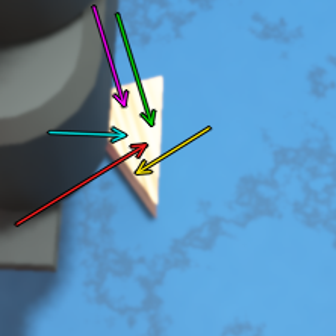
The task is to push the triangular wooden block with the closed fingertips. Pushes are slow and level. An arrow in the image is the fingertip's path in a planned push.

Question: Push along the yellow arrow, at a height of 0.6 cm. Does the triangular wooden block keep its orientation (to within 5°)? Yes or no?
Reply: No
